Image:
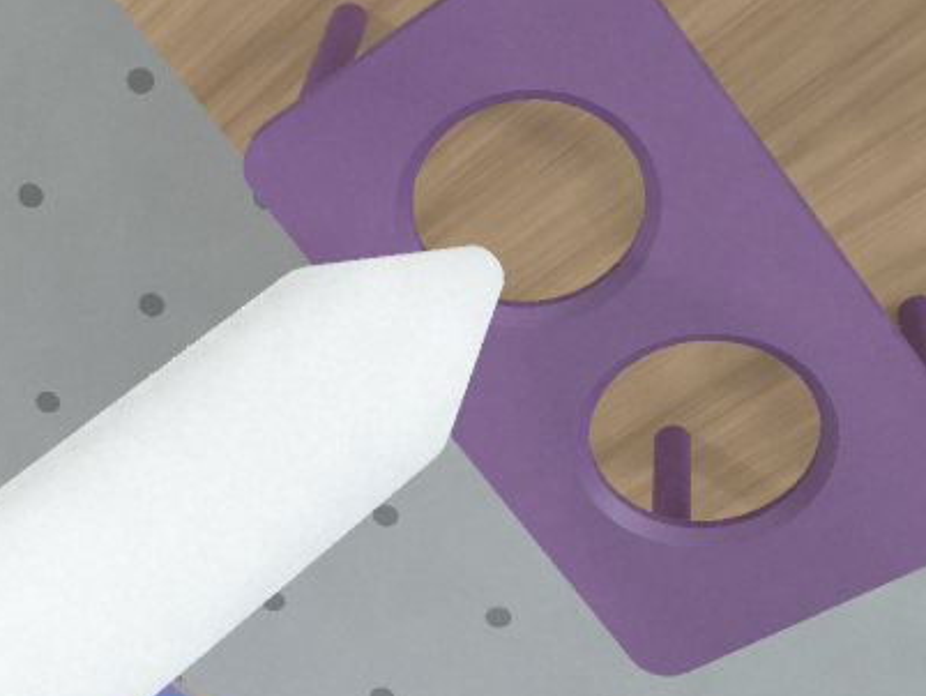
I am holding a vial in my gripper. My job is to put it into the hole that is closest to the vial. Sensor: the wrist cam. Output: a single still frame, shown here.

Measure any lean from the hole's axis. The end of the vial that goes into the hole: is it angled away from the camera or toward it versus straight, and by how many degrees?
Toward the camera, 11.4°
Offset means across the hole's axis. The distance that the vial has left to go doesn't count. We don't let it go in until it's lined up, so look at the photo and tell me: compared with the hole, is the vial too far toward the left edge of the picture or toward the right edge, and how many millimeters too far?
Toward the left edge, 4 mm
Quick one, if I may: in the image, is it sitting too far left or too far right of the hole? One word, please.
left
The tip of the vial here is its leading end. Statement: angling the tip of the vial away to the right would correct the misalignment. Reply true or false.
false
